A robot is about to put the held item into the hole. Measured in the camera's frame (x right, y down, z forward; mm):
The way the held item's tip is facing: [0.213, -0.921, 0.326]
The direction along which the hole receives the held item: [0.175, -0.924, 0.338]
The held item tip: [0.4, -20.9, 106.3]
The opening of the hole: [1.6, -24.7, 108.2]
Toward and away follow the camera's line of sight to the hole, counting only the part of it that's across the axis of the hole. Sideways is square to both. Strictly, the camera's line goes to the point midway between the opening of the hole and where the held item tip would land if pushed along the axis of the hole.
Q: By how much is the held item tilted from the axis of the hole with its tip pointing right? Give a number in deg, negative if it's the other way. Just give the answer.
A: 2
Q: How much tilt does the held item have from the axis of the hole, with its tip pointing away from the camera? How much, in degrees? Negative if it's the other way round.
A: -1
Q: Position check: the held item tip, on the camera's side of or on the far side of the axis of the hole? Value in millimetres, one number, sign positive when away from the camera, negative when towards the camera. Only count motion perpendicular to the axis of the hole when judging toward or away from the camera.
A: -0.5
